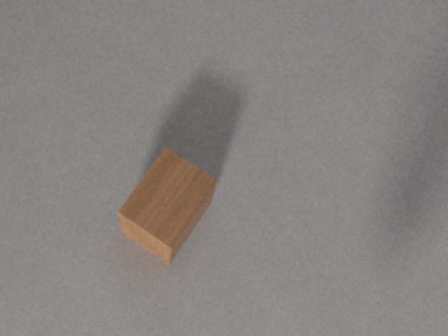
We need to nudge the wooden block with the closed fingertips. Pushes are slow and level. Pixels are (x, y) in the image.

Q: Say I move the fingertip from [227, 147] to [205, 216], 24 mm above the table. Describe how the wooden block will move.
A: It slides, and turns clockwise by about 50° (seen from above).
